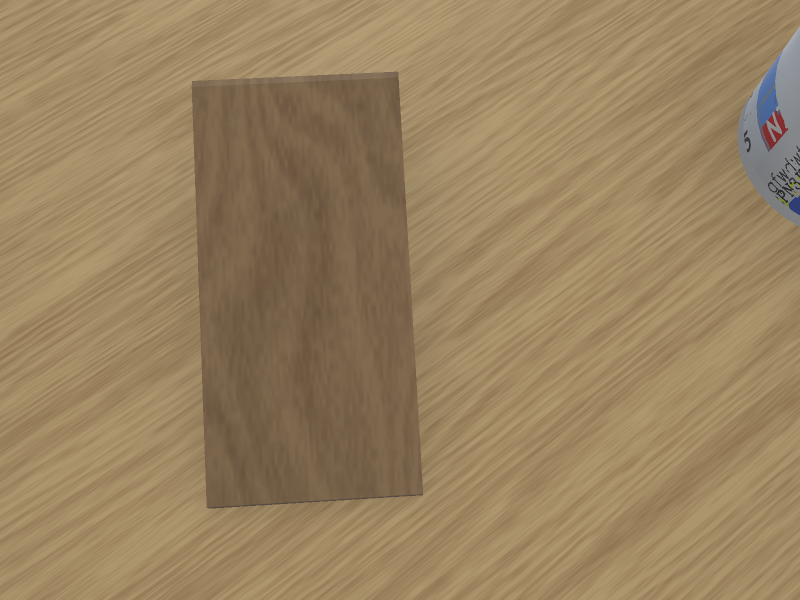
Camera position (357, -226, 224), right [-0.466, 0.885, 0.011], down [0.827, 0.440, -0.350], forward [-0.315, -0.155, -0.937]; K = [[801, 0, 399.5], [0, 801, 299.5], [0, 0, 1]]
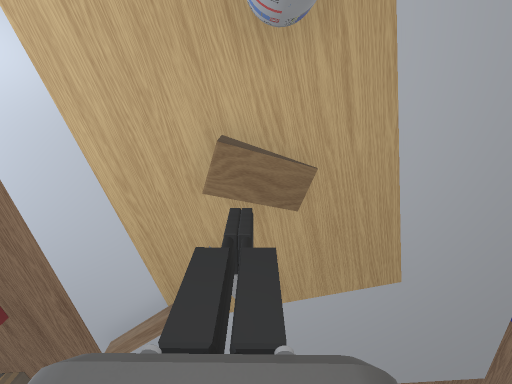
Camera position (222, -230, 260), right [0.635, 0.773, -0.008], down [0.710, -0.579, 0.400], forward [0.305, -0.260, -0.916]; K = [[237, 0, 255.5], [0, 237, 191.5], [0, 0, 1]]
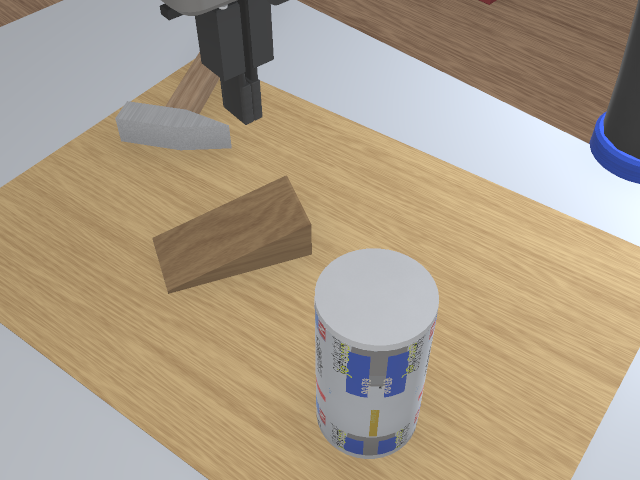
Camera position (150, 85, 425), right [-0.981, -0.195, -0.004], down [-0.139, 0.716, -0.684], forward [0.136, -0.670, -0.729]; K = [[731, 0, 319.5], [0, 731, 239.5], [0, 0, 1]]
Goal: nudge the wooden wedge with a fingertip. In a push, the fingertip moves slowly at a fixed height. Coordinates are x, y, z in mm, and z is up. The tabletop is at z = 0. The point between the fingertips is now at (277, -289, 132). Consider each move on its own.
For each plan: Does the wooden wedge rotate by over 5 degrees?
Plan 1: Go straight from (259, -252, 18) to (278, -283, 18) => No.
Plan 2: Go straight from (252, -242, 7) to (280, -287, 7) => No.
